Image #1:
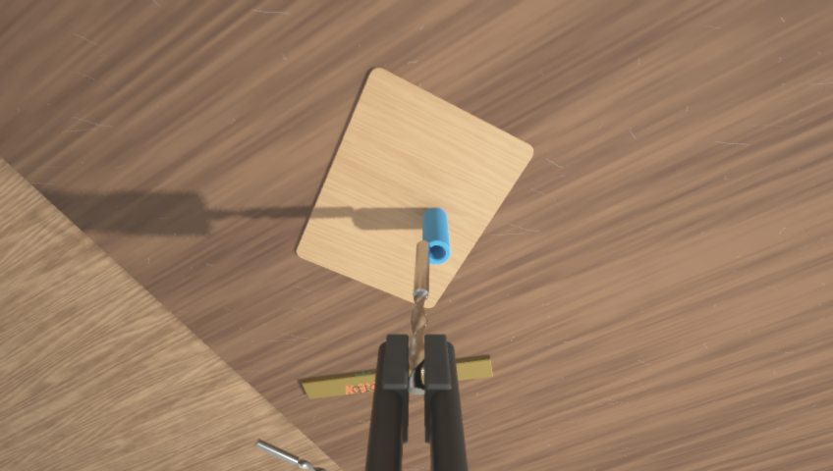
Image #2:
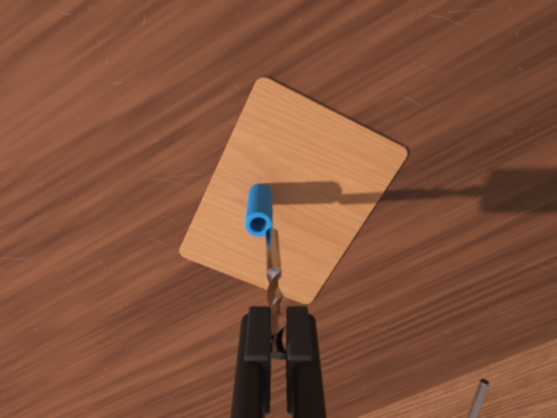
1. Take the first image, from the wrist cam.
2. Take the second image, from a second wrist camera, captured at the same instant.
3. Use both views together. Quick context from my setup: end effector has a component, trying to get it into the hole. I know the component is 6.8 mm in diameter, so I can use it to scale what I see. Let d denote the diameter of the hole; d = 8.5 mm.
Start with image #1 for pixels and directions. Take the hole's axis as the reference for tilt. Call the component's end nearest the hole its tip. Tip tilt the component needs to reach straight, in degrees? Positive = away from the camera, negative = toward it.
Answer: +2°
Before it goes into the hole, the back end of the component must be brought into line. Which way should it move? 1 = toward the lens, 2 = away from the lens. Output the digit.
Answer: 1
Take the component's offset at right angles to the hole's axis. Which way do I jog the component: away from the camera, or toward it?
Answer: away
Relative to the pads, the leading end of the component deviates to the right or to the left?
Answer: Right
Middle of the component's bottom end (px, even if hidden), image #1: [423, 245]
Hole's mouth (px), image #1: [436, 253]
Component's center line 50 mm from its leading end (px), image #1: [419, 314]
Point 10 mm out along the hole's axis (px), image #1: [436, 264]
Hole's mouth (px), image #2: [258, 225]
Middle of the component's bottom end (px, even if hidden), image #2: [271, 233]
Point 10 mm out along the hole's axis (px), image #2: [258, 235]
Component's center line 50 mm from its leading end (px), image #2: [275, 290]
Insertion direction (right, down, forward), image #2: [-0.02, -0.44, 0.90]
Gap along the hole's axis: 0.3 mm
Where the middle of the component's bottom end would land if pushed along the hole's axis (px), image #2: [271, 232]
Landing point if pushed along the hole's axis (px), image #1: [423, 245]
